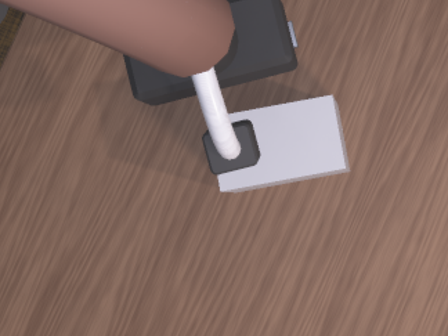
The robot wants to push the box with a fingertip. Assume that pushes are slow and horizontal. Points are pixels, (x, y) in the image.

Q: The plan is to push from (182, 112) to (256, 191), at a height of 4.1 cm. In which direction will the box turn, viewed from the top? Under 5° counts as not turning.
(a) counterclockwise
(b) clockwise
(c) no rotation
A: a
